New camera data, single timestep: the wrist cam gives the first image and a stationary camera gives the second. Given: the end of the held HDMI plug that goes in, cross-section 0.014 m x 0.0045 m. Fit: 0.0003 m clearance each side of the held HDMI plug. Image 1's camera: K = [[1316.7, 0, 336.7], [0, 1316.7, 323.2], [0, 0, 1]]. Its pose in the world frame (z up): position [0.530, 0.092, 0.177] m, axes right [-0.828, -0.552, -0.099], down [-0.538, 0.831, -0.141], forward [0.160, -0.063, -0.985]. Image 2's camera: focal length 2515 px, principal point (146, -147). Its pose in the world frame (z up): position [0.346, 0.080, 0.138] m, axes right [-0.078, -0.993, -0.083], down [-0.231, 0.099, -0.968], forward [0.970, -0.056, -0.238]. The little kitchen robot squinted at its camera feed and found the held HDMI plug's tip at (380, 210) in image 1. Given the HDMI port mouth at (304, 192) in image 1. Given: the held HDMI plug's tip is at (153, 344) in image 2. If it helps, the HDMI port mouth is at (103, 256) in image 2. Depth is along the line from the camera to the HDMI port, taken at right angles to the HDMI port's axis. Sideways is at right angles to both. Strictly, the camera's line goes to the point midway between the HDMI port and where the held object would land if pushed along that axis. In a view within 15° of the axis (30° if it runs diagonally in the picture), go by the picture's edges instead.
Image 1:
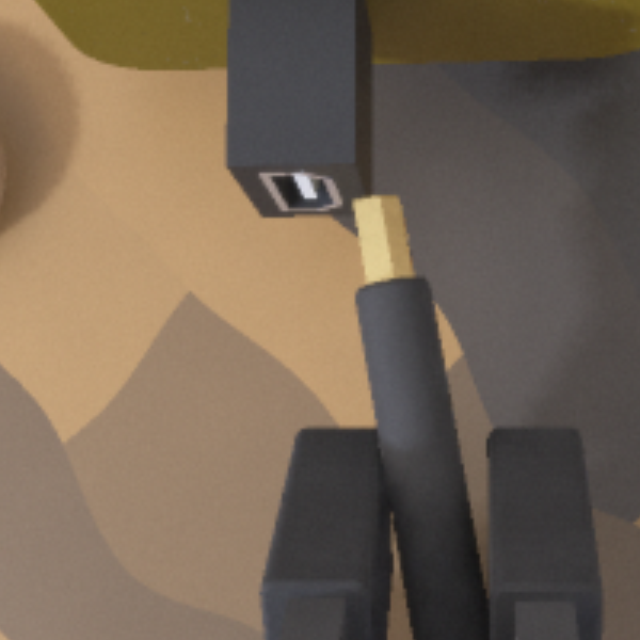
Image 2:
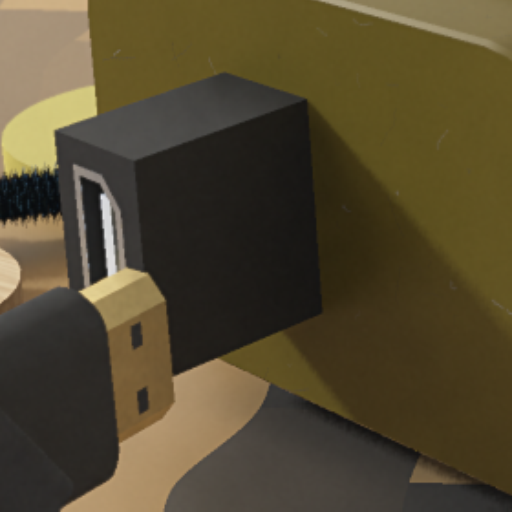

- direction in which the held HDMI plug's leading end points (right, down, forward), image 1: [-0.16, -0.97, 0.16]
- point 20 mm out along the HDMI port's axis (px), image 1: (302, 390)
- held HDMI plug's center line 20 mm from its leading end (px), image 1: (412, 397)
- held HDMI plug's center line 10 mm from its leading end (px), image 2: (76, 386)
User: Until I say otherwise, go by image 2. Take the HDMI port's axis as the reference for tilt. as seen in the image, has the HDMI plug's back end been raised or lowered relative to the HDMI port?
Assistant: it's been lowered.
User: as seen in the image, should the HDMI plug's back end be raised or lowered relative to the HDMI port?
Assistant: it should be raised.
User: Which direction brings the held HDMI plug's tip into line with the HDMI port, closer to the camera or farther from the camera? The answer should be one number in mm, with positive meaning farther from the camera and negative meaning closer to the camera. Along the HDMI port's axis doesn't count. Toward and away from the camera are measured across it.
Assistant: 3.4
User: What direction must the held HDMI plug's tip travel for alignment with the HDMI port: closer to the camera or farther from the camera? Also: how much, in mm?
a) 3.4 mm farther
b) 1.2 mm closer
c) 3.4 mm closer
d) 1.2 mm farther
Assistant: a
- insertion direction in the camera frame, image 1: [0.00, -0.99, 0.14]
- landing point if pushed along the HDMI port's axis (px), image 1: (380, 205)
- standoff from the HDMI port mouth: 0.5 mm
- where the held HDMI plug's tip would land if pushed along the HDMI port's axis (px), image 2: (157, 342)
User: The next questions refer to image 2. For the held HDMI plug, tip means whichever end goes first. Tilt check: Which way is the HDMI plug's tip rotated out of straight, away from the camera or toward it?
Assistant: The tip is rotated 9° away from the camera.
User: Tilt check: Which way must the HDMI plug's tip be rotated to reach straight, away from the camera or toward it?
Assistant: The tip must be rotated 9° toward the camera.
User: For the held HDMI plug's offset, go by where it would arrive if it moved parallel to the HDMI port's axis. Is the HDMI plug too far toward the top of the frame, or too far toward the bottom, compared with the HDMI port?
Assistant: Too far toward the bottom
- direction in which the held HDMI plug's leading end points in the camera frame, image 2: [0.67, -0.23, 0.70]
